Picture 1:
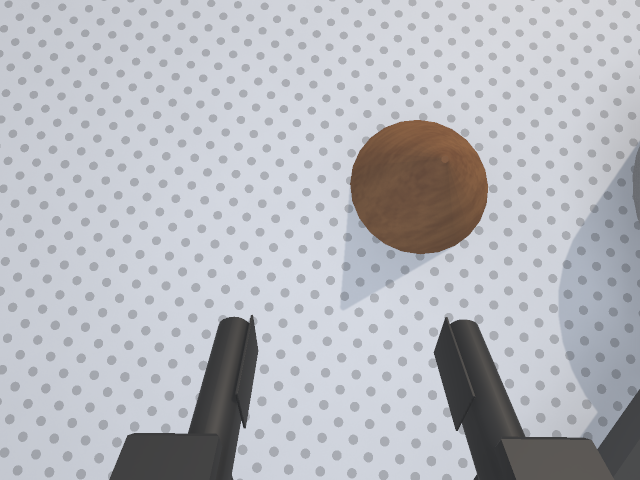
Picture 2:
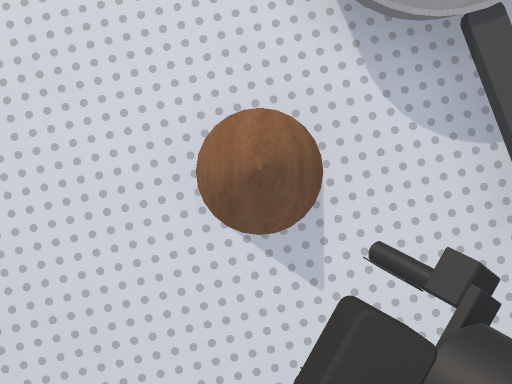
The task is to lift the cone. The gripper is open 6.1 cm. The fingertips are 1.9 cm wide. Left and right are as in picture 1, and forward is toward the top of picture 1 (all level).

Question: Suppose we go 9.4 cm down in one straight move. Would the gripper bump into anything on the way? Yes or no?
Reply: Yes
